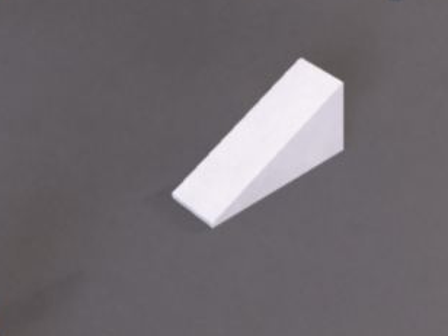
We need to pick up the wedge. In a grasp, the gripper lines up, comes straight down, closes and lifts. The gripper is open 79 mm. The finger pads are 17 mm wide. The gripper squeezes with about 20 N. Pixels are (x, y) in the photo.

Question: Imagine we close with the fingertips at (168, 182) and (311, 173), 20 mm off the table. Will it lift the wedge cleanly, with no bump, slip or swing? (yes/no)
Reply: no
